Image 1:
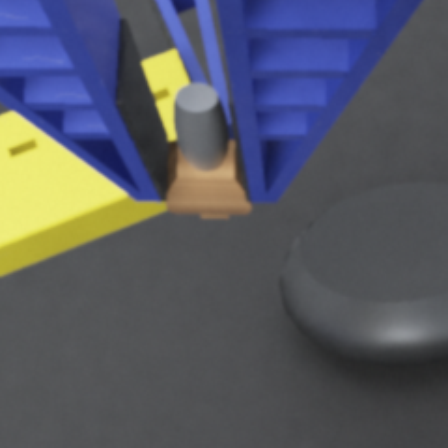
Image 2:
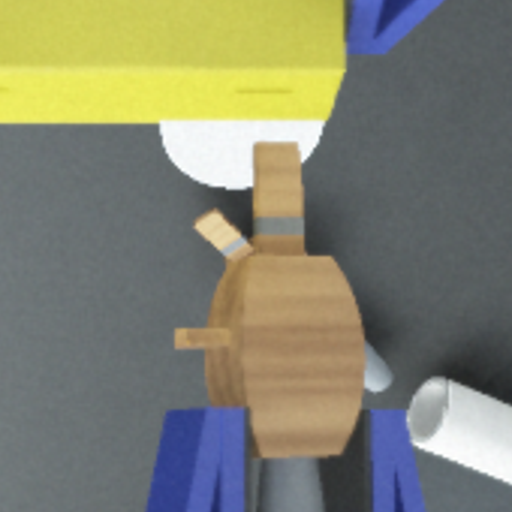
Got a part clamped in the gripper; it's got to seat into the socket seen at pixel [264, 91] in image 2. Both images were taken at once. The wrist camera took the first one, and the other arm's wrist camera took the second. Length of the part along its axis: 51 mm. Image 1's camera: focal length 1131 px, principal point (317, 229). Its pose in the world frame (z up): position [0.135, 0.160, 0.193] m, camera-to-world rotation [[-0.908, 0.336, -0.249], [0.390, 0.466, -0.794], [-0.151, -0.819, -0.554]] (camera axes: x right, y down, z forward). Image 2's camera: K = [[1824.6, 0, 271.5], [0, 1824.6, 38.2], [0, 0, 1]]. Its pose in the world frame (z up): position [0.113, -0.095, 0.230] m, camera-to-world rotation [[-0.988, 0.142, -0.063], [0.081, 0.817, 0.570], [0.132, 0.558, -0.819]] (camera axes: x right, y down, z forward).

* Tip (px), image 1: (215, 215)
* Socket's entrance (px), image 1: (155, 96)
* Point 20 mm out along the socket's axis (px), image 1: (138, 48)
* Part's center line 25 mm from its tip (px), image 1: (207, 166)
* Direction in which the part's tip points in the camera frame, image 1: [-0.04, 0.25, 0.97]
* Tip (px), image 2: (275, 142)
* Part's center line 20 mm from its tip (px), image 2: (284, 360)
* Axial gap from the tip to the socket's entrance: 0.2 mm
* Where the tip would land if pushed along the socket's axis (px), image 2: (275, 140)
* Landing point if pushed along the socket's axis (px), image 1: (215, 215)
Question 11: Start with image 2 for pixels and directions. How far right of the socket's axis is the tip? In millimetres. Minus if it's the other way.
1.0
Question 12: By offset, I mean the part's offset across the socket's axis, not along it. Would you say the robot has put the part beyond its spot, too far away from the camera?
Yes
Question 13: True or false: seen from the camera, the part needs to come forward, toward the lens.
True
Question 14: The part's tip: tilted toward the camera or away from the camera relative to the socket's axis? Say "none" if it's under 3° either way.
none
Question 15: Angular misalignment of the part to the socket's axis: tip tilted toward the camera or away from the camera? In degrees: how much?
0.0°
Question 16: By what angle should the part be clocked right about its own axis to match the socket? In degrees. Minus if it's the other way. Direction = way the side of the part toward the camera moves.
-23.0
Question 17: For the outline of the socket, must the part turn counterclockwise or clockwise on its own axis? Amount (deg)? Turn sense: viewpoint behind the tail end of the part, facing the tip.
23.0° counterclockwise
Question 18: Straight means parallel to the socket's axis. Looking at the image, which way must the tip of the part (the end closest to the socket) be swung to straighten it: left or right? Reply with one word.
right
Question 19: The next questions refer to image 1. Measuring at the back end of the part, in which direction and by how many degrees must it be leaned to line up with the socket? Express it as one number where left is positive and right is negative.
+2.1°
